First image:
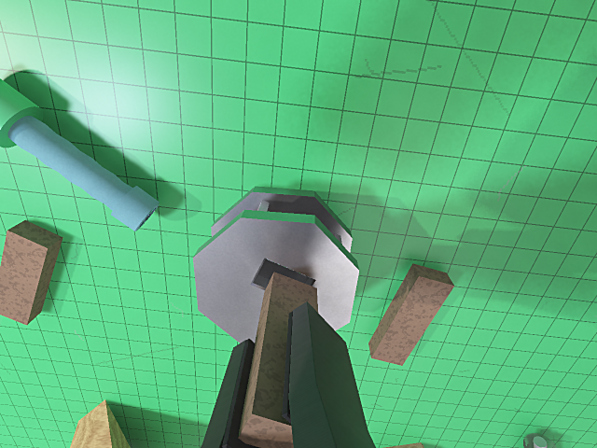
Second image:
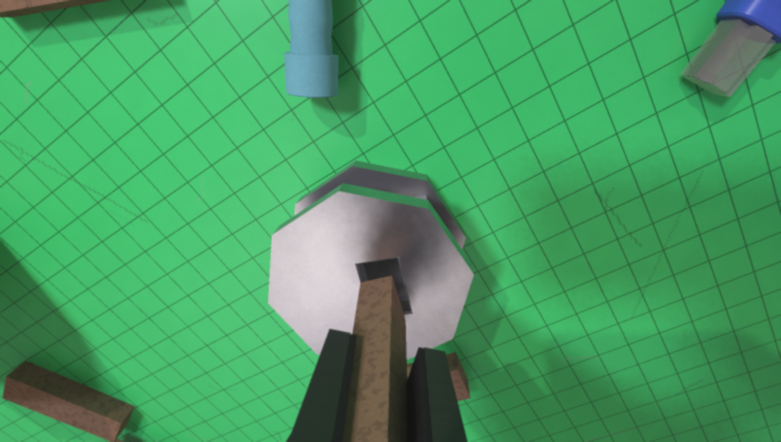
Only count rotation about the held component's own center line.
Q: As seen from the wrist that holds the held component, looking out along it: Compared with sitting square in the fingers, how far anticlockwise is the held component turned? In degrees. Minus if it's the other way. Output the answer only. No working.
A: 28
